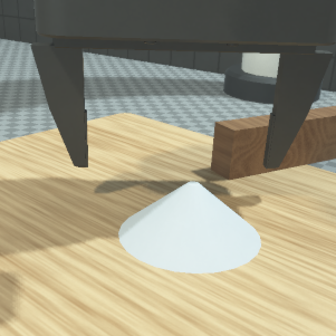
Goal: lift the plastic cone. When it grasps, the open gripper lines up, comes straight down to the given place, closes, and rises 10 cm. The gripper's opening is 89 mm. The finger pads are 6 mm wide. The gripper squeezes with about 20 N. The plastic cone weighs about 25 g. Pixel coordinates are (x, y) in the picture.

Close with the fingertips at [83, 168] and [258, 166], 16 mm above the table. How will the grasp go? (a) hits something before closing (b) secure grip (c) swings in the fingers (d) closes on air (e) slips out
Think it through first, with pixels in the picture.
Way in: clear.
Between the pads: nothing. They close 26 mm to the side of it.
Answer: d
